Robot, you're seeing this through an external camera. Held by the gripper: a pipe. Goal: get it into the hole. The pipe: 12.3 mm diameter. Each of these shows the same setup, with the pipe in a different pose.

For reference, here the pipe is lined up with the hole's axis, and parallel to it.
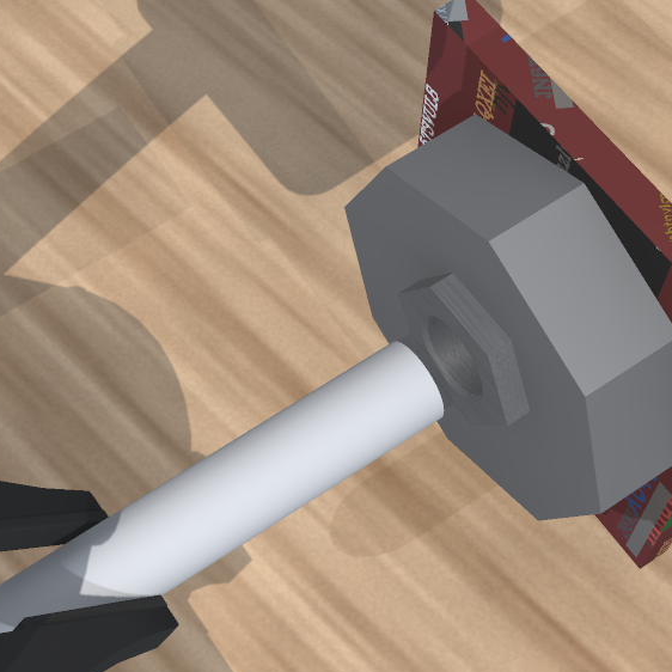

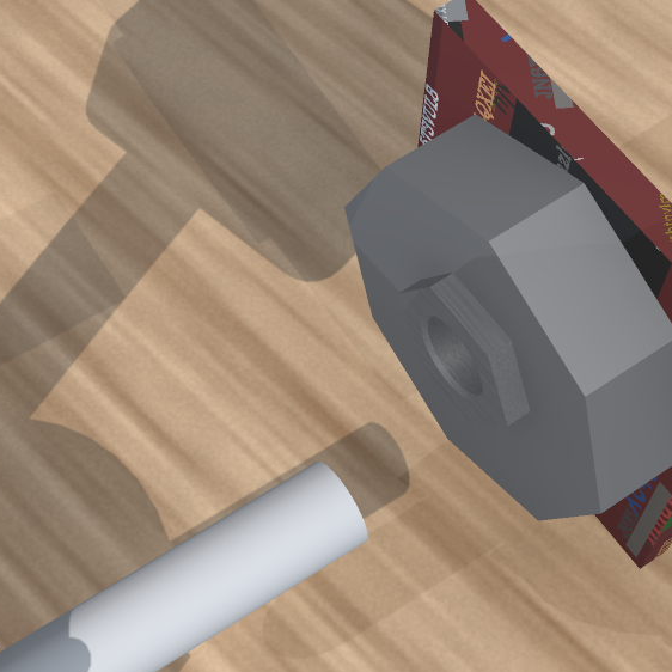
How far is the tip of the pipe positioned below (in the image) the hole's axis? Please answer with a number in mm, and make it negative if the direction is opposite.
8.3
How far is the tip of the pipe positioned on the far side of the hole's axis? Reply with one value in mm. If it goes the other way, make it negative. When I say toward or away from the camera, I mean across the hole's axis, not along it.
-2.6
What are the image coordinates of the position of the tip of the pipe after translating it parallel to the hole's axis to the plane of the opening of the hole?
(490, 406)
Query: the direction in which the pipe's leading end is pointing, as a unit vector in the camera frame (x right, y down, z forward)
[0.84, -0.48, 0.23]

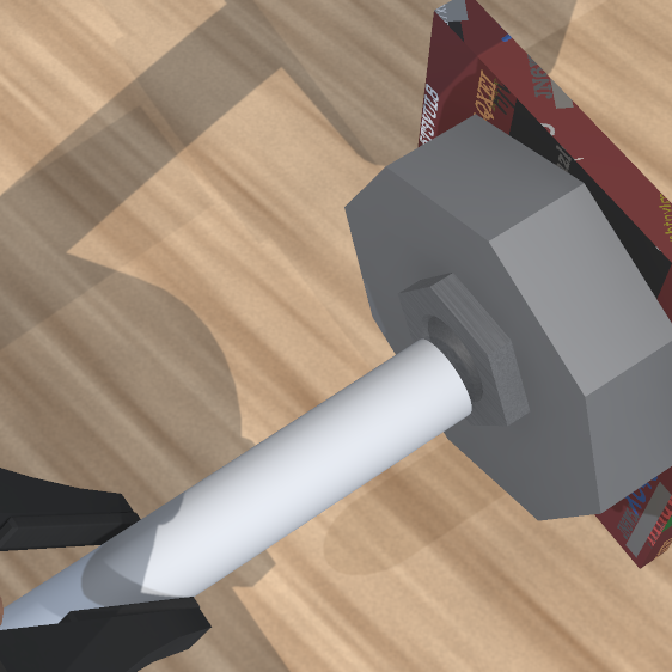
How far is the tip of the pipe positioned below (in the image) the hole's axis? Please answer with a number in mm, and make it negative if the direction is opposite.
1.6
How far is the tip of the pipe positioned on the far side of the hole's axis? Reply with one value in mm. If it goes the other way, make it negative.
-0.6
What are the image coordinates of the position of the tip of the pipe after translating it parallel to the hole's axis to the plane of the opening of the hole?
(459, 367)
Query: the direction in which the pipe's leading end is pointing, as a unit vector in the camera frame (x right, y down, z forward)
[0.83, -0.52, 0.18]
